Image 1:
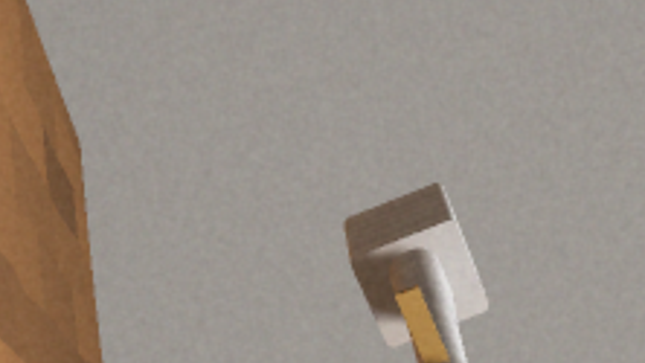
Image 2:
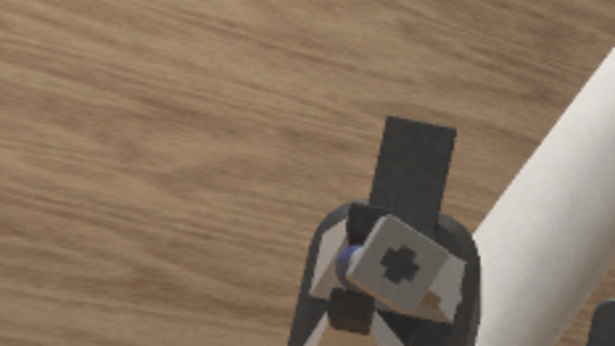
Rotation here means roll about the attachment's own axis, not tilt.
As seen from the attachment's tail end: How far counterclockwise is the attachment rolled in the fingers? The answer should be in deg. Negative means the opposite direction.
+18

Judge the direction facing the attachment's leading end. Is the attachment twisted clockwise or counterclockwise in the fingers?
clockwise
